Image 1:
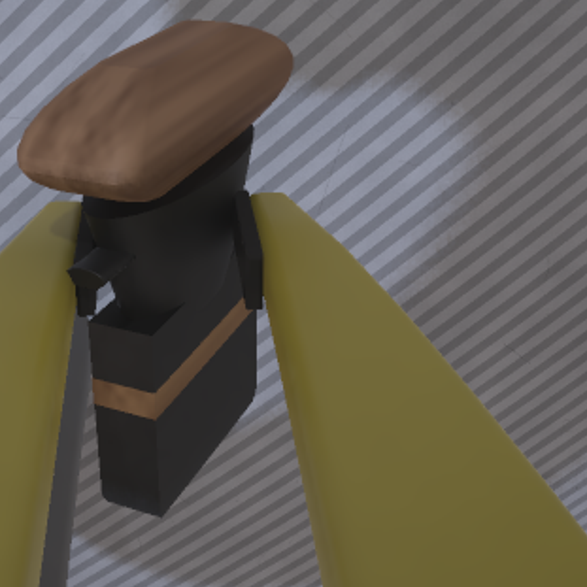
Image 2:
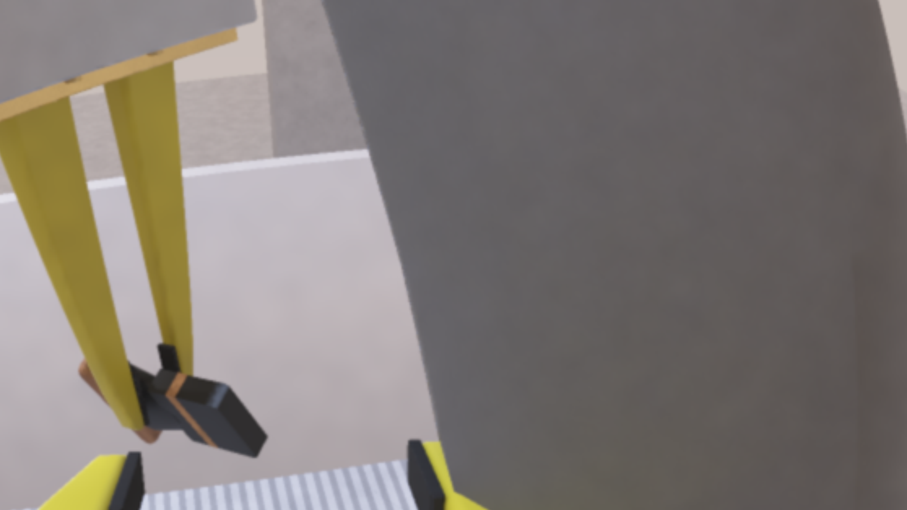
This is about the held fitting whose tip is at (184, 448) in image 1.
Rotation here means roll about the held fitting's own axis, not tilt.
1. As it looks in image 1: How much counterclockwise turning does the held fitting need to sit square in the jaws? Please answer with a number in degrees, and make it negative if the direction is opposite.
+28
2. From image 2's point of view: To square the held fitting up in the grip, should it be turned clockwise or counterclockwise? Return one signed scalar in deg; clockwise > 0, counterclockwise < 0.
+28
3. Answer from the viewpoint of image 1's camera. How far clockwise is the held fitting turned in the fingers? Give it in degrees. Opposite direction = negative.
+28
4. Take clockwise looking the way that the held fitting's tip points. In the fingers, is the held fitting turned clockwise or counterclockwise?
Clockwise
